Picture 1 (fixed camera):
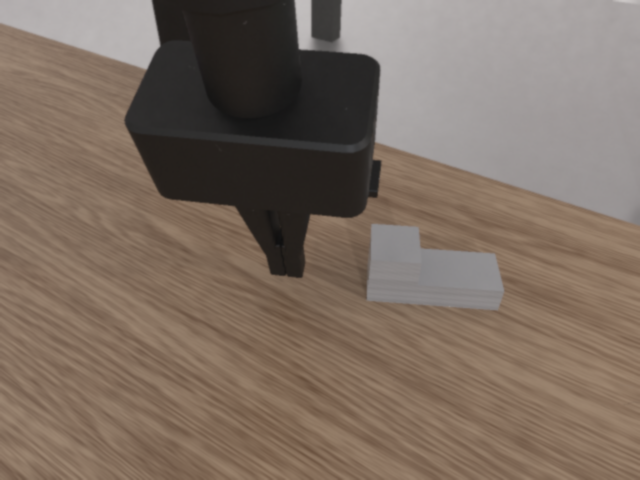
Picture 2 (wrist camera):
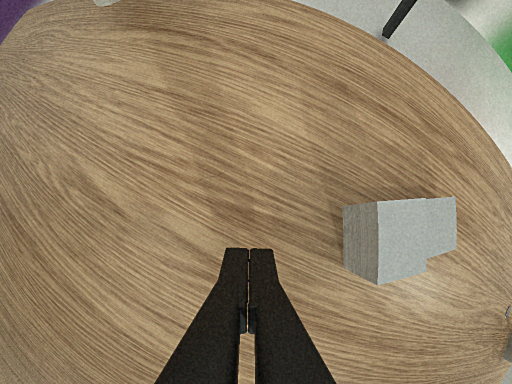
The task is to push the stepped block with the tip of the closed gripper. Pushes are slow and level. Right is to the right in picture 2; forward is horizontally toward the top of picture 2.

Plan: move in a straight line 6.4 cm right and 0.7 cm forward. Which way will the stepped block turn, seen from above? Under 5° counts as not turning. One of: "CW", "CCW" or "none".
none

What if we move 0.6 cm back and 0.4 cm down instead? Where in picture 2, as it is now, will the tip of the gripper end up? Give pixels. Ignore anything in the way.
(249, 270)

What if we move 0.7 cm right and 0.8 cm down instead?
(263, 257)
